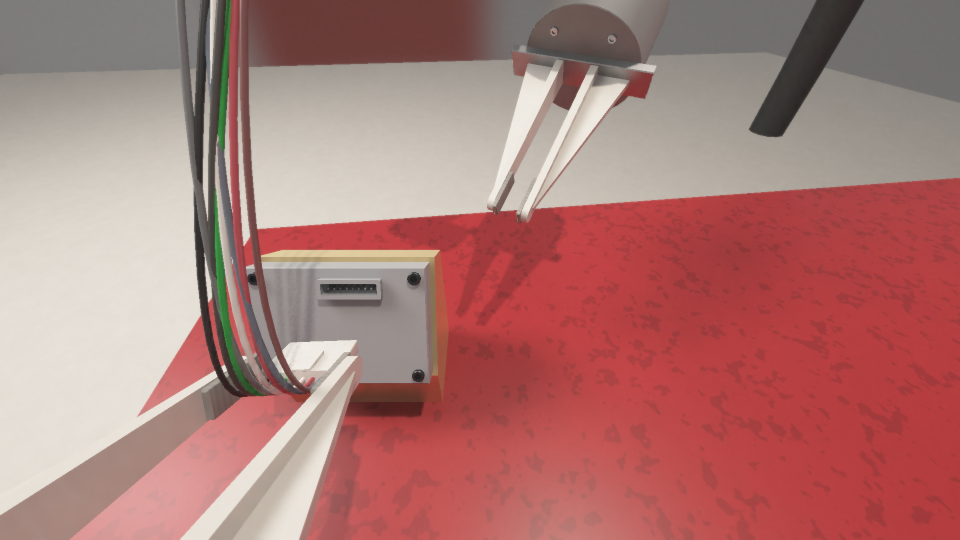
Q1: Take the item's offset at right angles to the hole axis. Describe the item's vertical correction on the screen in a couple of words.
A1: Move it up
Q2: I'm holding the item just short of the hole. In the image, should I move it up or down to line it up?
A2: up
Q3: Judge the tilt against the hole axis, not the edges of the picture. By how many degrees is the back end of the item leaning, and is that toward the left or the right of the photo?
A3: 5.0°, toward the right.
